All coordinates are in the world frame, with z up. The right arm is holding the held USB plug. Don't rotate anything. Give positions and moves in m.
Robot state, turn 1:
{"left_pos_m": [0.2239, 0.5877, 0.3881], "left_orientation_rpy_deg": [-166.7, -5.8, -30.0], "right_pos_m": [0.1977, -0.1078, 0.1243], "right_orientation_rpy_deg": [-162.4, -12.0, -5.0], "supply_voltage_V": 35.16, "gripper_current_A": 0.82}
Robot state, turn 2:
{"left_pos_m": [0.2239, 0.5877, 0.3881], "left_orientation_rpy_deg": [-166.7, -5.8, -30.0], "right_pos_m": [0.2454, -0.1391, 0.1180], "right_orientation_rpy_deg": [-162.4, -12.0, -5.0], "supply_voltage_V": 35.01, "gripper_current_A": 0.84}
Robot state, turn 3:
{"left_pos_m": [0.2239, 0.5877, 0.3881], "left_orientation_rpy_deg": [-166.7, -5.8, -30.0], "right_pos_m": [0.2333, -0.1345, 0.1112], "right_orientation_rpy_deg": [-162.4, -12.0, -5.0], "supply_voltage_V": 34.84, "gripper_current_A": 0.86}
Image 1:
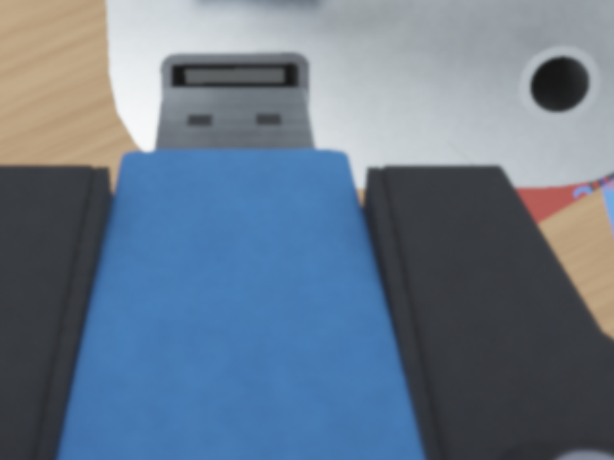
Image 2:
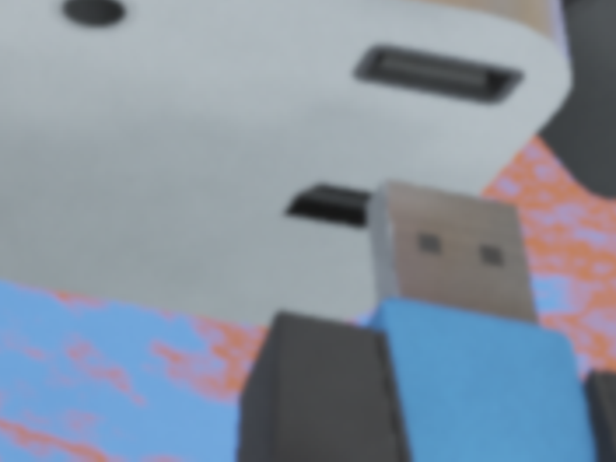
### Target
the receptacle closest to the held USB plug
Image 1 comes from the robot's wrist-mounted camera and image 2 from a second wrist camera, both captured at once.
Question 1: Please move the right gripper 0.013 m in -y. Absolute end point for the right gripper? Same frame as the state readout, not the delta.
[0.2333, -0.1475, 0.1112]
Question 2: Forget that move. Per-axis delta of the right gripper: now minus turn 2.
[-0.0121, 0.0046, -0.0068]
